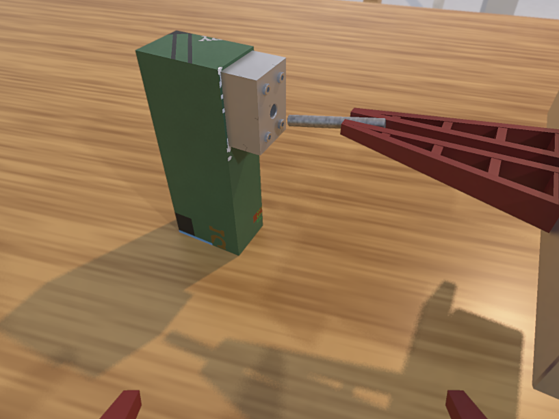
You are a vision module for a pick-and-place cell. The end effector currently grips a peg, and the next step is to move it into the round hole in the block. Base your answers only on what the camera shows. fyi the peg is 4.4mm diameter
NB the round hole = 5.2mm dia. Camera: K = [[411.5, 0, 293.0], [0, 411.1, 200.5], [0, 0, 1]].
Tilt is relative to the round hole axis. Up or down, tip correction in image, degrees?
Up 11°

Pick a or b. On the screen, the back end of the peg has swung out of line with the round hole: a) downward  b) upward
b

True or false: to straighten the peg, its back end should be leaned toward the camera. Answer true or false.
true

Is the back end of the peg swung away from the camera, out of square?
Yes

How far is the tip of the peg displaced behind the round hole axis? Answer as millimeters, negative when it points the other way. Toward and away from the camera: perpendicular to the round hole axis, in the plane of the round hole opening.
0.3

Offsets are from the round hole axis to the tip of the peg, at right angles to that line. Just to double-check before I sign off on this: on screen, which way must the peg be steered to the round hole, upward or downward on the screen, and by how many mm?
Upward, 1.9 mm

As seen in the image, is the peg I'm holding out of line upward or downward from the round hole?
downward

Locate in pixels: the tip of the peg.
(289, 120)

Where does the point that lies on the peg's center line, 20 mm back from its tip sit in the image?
(340, 122)

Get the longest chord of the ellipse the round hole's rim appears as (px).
14

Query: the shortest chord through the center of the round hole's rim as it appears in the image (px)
6

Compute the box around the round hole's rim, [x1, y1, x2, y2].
[270, 104, 277, 118]

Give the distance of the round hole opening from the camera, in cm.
16.2 cm

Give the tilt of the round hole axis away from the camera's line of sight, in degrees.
65

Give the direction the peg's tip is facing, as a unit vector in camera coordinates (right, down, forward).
[-0.94, -0.10, 0.31]

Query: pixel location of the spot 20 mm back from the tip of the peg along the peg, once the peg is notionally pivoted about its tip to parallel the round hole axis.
(338, 133)

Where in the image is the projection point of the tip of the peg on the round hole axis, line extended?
(290, 115)

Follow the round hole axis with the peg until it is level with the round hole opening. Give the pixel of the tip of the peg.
(272, 116)
